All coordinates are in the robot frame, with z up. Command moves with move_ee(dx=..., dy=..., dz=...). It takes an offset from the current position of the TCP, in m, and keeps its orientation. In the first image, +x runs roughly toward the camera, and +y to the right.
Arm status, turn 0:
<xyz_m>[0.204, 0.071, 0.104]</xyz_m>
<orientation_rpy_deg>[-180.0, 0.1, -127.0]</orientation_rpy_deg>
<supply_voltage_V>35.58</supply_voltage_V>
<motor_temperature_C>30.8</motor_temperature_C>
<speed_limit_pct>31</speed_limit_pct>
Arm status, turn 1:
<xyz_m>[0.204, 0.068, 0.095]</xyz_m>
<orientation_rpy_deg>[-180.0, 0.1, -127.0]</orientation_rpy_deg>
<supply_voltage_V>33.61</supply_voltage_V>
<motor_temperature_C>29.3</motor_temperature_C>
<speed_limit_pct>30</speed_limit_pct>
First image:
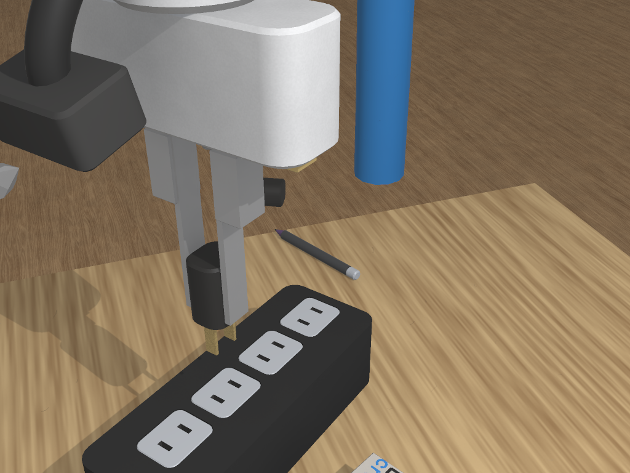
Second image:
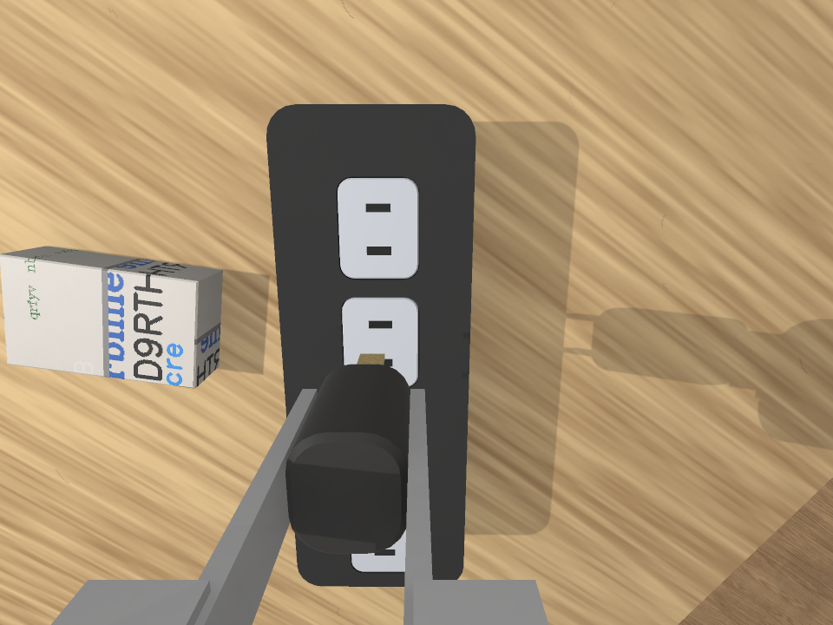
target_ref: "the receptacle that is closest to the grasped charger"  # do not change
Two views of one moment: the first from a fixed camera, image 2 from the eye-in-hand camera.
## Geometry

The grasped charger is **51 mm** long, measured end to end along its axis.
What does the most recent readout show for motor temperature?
29.3 C
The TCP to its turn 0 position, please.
move_ee(dx=0.000, dy=0.003, dz=0.009)
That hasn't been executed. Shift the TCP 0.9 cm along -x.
move_ee(dx=-0.009, dy=0.000, dz=0.000)
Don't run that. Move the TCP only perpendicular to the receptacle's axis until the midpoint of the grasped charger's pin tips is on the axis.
move_ee(dx=0.000, dy=0.000, dz=0.000)
